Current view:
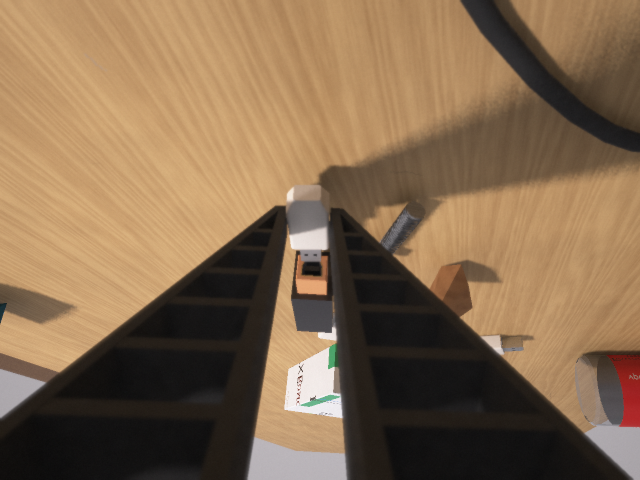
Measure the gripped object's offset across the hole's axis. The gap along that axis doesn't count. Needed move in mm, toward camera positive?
1.8 mm
